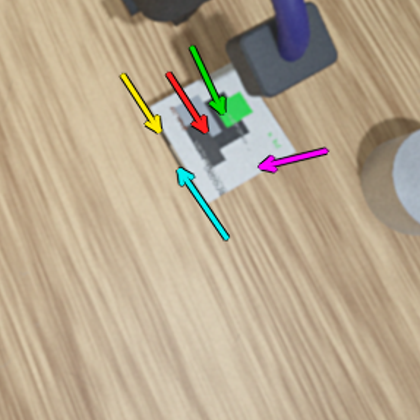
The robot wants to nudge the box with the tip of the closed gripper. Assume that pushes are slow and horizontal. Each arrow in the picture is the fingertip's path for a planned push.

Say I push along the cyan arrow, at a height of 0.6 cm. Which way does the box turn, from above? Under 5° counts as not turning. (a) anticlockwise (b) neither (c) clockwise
c
